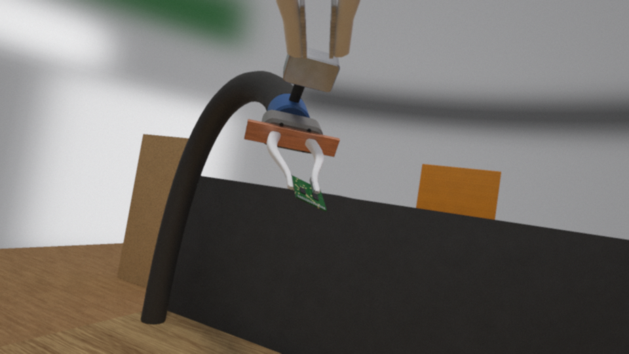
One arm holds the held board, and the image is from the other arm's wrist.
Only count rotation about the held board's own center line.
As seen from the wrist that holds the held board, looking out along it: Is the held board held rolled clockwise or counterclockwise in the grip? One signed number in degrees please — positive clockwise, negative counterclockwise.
-17.7

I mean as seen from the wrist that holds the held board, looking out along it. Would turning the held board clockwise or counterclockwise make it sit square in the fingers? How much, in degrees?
clockwise, 17.7 degrees

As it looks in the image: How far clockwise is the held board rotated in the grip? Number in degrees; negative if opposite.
17.7

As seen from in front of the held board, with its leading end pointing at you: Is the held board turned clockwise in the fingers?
yes
